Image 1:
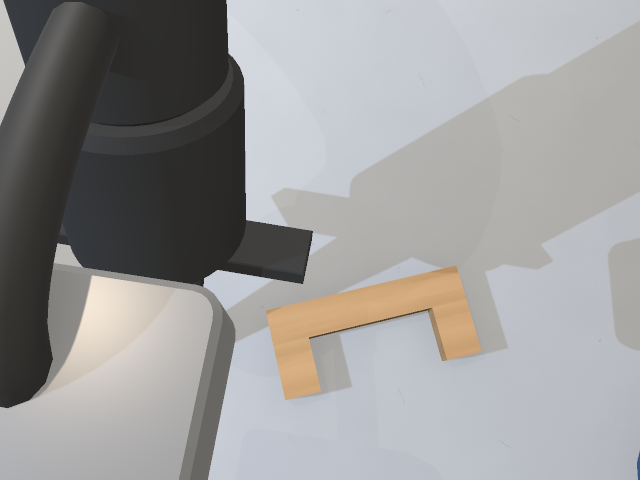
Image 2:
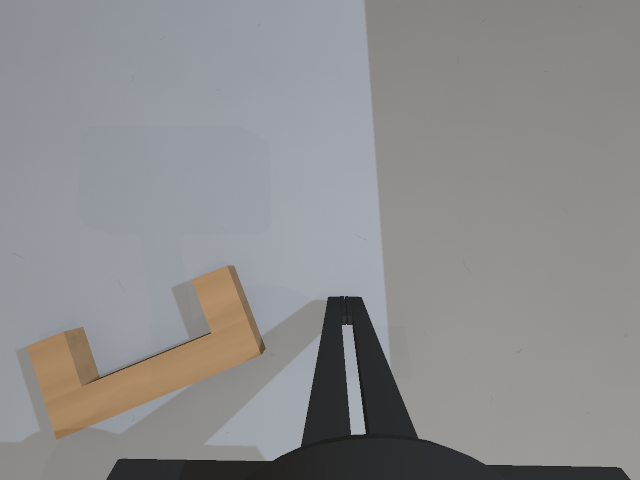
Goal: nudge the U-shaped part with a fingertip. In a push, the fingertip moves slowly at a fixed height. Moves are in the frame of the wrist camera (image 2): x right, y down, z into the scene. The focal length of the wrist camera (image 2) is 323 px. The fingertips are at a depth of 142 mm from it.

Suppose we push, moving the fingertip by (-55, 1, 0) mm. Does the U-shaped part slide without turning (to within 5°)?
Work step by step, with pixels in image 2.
The push goes from (344, 299) to (219, 302).
In image 2, it goes mostly left.
The center of mass is at (154, 358).
The push's line passes above the center of mass.
Pushing left, above the center of mass, turns it counterclockwise.
Answer: No

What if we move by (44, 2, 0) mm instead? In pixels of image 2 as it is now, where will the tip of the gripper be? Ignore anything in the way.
(444, 304)

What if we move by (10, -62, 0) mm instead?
(367, 159)

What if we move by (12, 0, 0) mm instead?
(371, 299)

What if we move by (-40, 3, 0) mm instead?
(253, 307)
